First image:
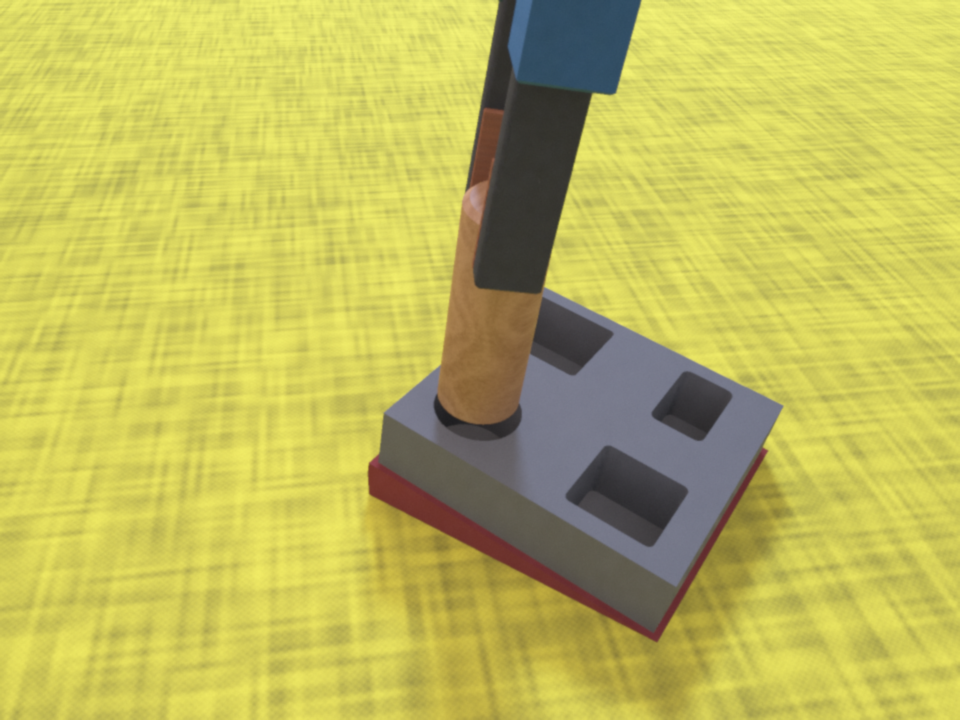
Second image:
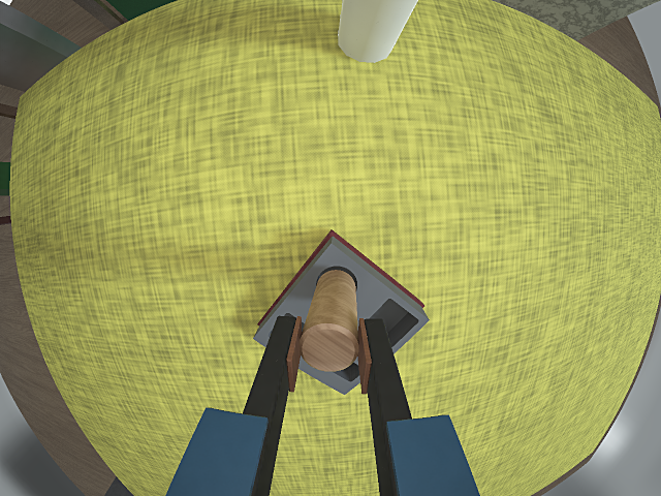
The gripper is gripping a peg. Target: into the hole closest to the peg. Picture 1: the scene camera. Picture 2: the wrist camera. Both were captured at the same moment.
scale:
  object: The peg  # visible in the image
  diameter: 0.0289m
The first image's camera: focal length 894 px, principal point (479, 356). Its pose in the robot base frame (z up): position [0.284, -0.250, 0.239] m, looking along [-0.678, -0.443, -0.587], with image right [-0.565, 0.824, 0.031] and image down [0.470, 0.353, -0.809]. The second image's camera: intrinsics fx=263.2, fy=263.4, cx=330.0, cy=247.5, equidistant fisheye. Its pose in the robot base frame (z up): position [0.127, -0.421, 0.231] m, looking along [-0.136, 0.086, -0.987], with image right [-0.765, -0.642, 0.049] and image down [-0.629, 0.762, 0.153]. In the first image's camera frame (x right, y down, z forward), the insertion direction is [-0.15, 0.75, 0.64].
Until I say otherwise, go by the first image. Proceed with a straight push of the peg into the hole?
Yes. It's lined up and straight, so push it straight in.
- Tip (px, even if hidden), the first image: (477, 398)
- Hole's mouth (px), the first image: (478, 408)
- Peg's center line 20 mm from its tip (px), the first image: (485, 356)
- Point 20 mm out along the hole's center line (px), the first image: (486, 366)
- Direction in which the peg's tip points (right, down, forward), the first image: [-0.12, 0.74, 0.67]
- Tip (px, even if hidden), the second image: (336, 287)
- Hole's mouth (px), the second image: (336, 285)
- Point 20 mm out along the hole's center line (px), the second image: (336, 296)
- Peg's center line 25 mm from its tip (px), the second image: (334, 301)
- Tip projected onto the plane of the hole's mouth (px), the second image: (336, 284)
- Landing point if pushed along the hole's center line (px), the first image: (475, 409)
